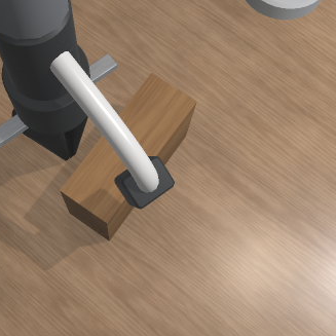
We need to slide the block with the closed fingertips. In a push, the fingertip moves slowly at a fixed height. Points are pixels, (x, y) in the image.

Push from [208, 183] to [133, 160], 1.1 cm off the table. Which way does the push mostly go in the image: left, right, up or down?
left

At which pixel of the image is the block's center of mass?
[129, 160]

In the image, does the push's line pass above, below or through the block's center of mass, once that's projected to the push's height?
Above it

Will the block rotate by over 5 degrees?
Yes
